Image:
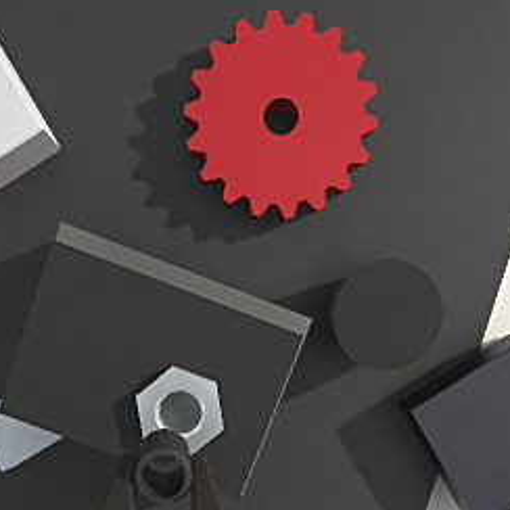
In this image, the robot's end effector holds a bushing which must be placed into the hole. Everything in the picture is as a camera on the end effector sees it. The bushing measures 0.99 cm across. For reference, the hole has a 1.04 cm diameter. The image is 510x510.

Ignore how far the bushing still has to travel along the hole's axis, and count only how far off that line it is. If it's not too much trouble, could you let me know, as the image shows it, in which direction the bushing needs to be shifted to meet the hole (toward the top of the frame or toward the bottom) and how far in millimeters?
Toward the top of the frame, 2.6 mm
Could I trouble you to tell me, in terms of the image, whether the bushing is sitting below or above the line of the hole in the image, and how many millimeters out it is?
Below, 2.6 mm
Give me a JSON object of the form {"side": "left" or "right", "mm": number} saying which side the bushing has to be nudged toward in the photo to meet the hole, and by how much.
{"side": "right", "mm": 2.6}
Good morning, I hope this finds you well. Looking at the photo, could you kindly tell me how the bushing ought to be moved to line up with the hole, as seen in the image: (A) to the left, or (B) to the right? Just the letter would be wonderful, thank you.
B
